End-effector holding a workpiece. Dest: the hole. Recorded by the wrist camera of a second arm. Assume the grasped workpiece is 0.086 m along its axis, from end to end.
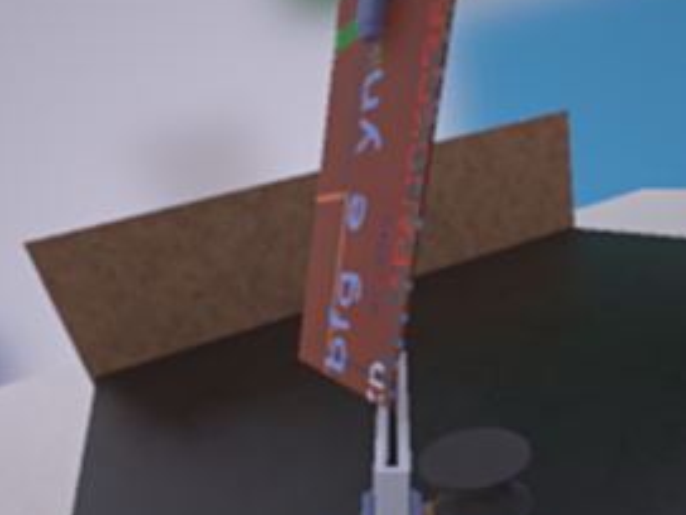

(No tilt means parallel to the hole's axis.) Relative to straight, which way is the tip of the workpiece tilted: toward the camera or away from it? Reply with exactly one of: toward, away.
toward
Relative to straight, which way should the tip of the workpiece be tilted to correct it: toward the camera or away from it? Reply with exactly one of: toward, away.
away
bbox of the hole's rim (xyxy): [386, 355, 398, 465]
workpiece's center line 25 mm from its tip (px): (351, 269)
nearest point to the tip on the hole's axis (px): (392, 379)
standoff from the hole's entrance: 5.6 mm
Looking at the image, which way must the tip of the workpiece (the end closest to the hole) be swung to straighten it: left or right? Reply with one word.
right
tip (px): (337, 379)
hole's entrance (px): (392, 400)
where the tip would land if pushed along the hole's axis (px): (338, 401)
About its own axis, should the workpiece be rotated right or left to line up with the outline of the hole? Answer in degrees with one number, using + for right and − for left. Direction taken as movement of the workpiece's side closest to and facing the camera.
-26
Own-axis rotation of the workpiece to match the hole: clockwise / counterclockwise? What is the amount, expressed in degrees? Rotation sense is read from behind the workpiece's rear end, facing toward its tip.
26° clockwise
